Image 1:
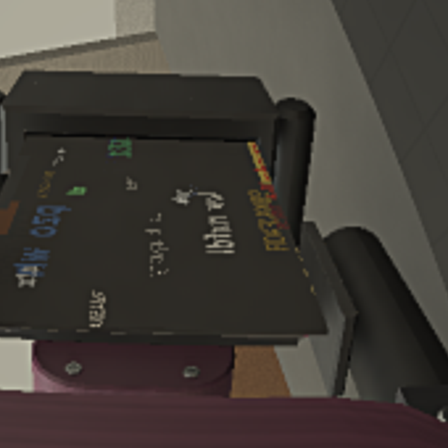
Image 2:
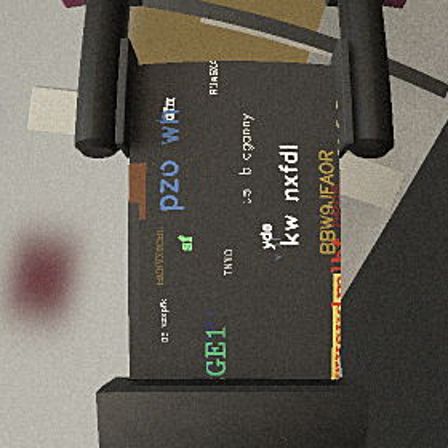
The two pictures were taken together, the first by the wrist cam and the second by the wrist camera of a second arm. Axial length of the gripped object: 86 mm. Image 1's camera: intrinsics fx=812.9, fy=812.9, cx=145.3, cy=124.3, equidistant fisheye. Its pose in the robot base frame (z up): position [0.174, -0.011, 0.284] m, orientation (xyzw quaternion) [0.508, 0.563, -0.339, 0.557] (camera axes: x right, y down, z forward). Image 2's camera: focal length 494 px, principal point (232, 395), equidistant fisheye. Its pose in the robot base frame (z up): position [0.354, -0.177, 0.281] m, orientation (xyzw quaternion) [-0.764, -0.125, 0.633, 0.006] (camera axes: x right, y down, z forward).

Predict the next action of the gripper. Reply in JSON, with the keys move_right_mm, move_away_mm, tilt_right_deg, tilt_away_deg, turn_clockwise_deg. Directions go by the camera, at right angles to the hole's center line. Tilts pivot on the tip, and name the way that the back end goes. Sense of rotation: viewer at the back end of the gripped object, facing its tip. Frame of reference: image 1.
{"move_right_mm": 0.0, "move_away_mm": 0.0, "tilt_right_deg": 0, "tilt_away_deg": 0, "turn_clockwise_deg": 0}
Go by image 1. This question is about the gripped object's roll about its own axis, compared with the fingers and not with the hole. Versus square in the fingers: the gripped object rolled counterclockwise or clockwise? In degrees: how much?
0°
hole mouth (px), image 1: (141, 140)
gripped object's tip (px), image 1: (141, 140)
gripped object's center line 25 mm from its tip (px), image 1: (140, 177)
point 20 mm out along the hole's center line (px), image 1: (140, 169)
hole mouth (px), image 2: (234, 379)
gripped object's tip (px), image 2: (234, 379)
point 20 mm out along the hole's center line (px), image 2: (234, 301)
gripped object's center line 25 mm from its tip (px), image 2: (234, 281)
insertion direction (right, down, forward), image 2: [0.00, 0.98, 0.19]
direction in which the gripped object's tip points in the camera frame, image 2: [0.00, 0.98, 0.19]
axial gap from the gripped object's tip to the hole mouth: 0.2 mm
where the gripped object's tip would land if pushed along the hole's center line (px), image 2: (234, 379)
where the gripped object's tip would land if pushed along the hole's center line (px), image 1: (141, 140)
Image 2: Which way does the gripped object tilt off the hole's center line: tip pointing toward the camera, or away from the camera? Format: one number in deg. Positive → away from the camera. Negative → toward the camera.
0
